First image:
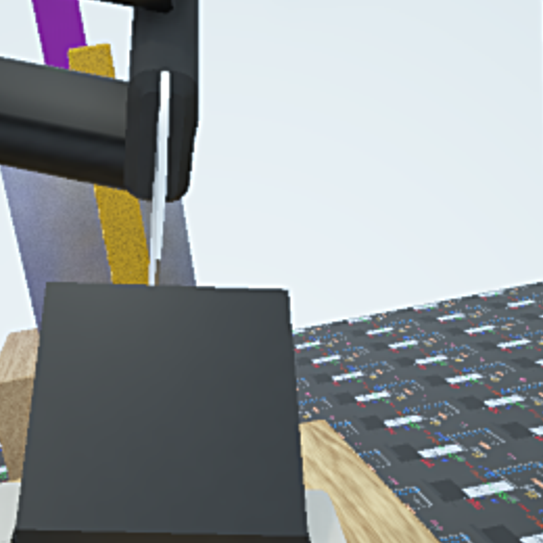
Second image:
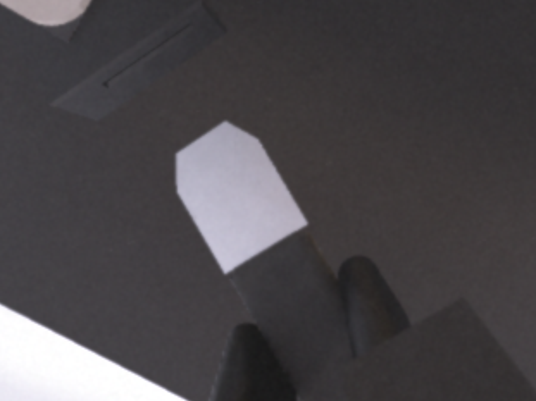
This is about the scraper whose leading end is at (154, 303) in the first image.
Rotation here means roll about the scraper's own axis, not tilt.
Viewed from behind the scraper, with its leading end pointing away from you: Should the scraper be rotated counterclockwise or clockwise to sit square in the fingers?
Clockwise

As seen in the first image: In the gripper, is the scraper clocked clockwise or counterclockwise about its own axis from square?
Clockwise
